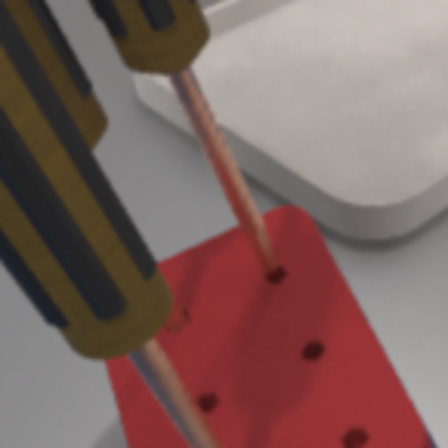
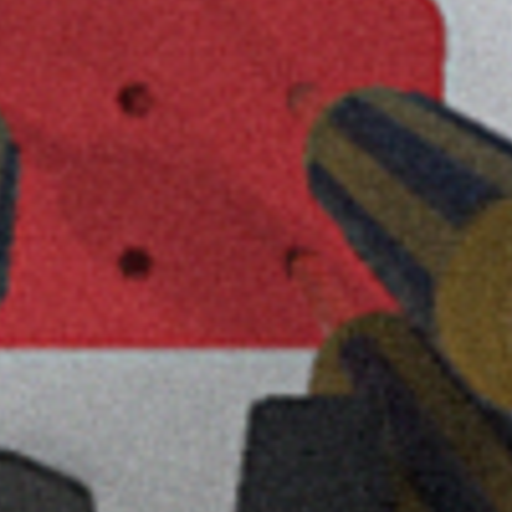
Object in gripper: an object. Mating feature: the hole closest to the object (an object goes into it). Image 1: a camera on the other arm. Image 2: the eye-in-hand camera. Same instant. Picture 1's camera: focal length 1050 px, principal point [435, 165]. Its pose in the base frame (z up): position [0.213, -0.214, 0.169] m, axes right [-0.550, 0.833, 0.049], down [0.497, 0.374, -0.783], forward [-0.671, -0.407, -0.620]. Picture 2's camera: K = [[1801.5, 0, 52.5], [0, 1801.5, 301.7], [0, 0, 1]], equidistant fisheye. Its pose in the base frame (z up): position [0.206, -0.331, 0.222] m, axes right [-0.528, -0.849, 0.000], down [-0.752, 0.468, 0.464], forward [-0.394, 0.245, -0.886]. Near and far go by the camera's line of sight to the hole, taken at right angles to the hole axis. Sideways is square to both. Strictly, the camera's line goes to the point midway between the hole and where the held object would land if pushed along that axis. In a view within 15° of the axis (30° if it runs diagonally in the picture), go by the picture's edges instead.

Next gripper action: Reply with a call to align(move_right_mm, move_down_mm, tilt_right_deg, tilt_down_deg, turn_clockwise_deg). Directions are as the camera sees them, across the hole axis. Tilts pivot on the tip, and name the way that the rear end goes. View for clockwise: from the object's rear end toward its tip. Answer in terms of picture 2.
align(0.0, 0.1, 0, 0, 0)

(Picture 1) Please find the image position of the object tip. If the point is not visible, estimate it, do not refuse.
[270, 264]

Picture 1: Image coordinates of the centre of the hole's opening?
[275, 274]

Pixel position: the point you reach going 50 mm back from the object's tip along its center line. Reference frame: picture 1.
[168, 47]

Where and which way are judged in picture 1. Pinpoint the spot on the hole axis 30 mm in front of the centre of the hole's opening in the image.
[220, 157]

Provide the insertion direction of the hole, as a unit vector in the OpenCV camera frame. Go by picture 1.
[0.19, 0.70, 0.69]

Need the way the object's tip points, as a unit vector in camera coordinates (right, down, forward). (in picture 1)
[0.19, 0.70, 0.69]

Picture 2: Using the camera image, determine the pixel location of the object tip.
[304, 267]

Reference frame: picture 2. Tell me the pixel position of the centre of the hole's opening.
[301, 263]

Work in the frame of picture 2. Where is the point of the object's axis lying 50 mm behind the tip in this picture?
[381, 381]

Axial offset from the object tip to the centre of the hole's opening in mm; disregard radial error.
3 mm

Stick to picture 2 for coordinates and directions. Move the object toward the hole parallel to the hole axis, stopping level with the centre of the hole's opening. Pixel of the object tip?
[301, 262]

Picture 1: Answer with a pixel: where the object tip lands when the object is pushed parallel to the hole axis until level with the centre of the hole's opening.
[275, 274]

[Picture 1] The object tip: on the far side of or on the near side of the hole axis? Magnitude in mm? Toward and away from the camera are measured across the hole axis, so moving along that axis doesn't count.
0 mm
